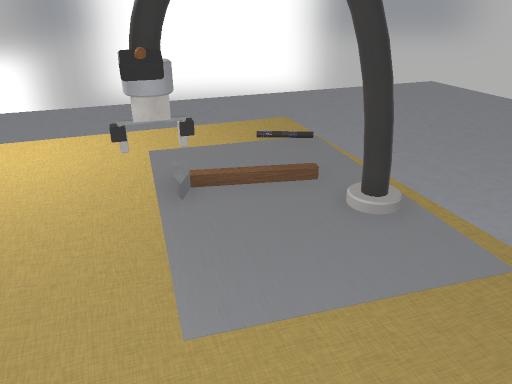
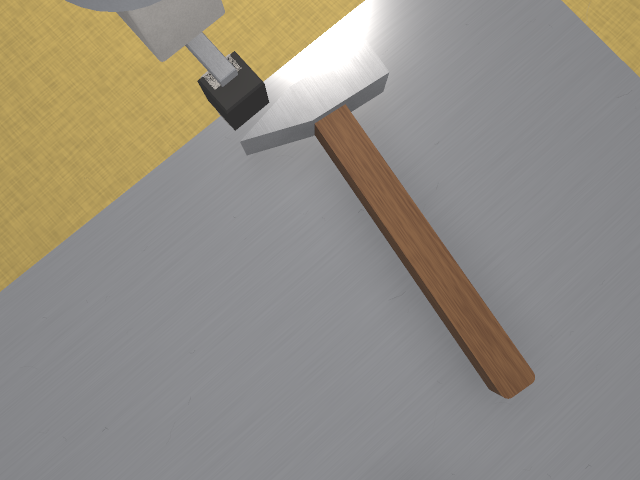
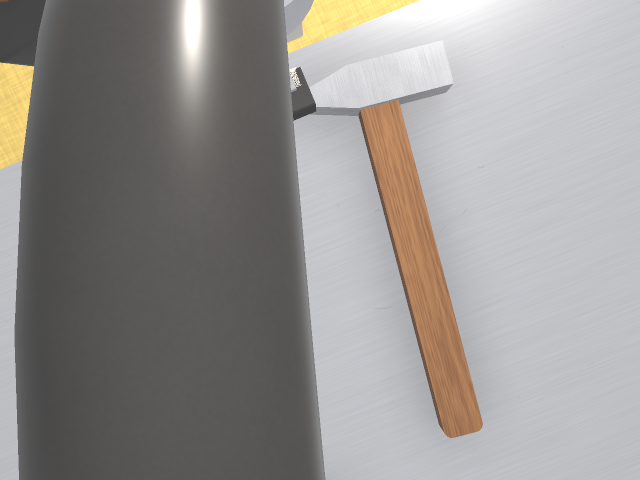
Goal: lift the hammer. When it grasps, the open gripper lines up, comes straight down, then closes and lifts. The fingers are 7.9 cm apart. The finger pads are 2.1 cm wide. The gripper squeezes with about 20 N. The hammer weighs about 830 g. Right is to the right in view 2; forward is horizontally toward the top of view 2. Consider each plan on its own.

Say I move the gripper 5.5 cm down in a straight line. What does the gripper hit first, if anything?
Nothing

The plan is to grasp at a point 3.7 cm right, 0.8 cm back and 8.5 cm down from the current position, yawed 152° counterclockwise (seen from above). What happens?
It swings in the fingers, since they grip too far from its center of mass.
